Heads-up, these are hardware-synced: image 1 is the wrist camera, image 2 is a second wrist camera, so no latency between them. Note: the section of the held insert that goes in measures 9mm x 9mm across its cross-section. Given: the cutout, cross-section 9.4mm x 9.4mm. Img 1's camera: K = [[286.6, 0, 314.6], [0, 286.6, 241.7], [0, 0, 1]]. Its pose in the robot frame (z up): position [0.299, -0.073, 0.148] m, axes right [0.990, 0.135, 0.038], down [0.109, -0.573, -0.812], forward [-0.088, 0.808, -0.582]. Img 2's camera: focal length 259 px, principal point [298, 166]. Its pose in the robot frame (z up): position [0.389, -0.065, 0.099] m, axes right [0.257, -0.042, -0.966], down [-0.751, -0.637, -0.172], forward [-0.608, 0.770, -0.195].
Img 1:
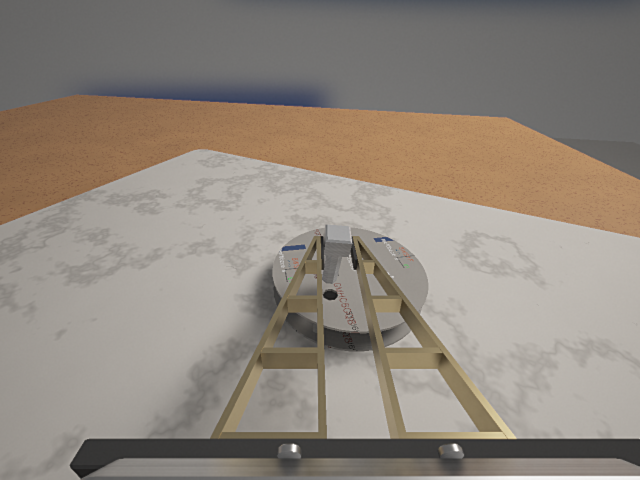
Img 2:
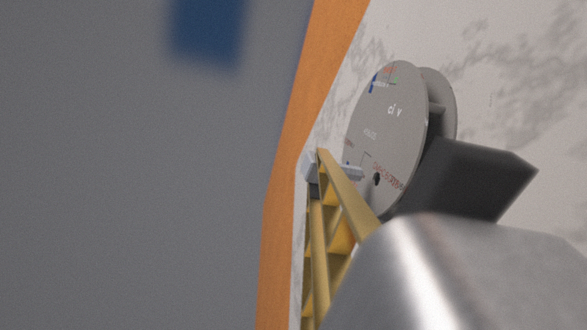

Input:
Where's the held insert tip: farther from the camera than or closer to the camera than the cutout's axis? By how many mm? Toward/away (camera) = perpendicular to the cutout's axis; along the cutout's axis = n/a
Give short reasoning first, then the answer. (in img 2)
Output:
Img 2: leading end at [358, 174], cutout at [376, 179]
Img 1: leading end at [329, 277], cutout at [330, 294]
Let g be the gap along the axis, d the offset away from img 2's camera, and s the offset downward in img 2
s ≈ -1.0 mm
In img 2 it looks 11.0 mm out along the axis: 0.88 g + 0.47 d = 11.0
In img 1 it looks -1.8 mm across the axis (right is positive): -0.6 d - 0.8 s = -1.8
Solving: g = 10.2 mm, d = 4.3 mm
Answer: Farther, 4.3 mm

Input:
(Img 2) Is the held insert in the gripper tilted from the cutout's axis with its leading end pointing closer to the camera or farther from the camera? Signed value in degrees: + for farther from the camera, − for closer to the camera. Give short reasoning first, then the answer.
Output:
If it were straight, the held insert would be seen about 65° from end-on
It's seen about 57° from end-on
Its tail end leans 65 - 57 = 8° closer to the camera, so its leading end points farther from the camera
Answer: +8

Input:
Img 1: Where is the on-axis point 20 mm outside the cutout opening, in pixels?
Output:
[332, 270]

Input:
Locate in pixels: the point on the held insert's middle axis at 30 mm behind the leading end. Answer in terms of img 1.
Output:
[336, 242]

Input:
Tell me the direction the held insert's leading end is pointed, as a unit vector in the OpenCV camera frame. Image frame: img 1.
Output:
[-0.10, 0.72, 0.68]

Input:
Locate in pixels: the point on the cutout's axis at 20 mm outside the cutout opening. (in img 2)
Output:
[346, 173]

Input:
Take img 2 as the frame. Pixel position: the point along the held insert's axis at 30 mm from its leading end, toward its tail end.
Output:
[316, 167]

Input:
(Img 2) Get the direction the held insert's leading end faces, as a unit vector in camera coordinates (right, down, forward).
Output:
[0.93, 0.15, 0.34]

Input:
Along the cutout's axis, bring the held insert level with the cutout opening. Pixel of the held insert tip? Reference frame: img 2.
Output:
[373, 177]

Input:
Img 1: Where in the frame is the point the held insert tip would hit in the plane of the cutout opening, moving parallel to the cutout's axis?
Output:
[327, 289]

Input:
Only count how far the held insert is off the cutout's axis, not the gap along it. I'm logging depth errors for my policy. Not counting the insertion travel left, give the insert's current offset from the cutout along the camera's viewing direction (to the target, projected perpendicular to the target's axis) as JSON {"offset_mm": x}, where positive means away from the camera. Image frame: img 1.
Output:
{"offset_mm": 4.0}

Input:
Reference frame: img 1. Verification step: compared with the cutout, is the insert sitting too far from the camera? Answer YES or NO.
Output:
YES

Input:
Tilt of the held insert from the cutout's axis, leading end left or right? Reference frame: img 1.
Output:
Left

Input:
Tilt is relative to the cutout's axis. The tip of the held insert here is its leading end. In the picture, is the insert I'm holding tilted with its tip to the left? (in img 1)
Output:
Yes
